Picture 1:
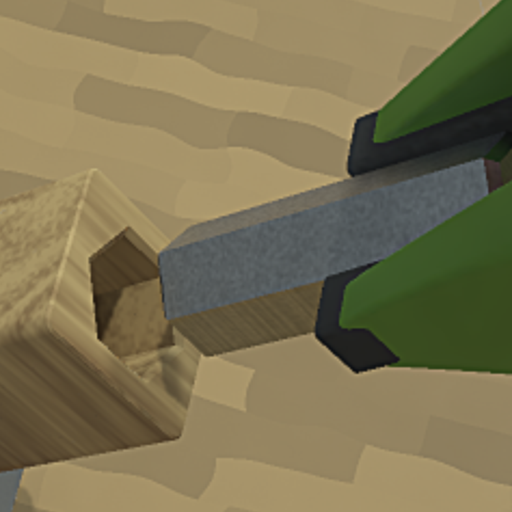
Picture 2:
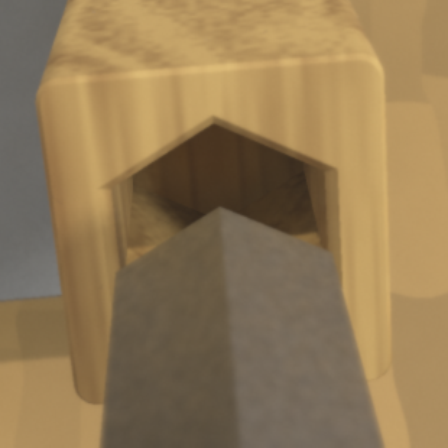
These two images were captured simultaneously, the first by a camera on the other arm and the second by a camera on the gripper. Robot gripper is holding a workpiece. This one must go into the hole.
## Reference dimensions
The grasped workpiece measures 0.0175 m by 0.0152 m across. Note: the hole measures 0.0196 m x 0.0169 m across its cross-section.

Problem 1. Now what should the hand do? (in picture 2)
It's lined up and straight, so push it straight in.
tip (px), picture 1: (190, 293)
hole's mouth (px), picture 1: (137, 304)
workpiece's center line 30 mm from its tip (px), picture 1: (396, 238)
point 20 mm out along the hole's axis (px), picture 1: (262, 271)
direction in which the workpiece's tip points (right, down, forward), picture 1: [-0.71, 0.18, 0.68]
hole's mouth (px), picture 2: (222, 240)
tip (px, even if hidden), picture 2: (227, 306)
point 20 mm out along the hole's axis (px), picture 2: (234, 407)
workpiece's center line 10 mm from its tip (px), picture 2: (235, 397)
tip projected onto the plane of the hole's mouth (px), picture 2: (223, 246)
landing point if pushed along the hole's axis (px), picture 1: (140, 306)
